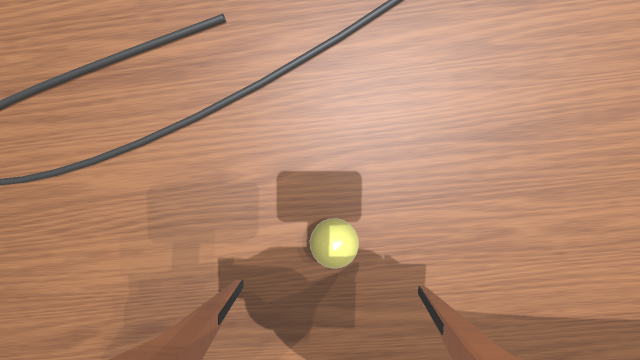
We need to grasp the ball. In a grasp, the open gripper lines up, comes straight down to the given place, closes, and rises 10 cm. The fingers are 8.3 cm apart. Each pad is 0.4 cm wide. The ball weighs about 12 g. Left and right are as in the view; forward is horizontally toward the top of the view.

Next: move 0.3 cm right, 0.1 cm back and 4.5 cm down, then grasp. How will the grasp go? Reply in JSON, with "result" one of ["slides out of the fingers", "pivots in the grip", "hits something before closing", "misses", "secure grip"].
{"result": "slides out of the fingers"}
